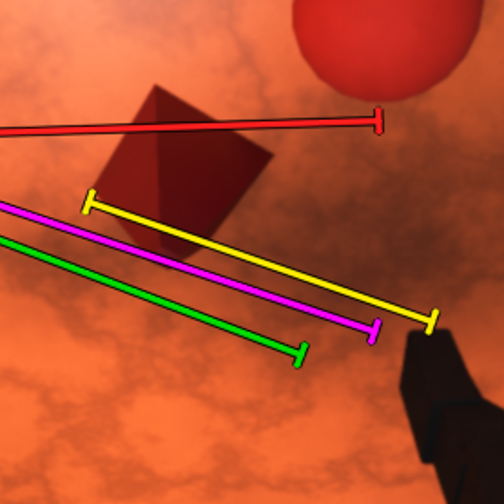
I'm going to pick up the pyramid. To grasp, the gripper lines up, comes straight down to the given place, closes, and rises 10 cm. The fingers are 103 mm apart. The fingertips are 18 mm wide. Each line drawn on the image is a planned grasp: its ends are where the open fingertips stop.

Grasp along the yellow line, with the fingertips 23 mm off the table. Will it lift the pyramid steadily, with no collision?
Yes.
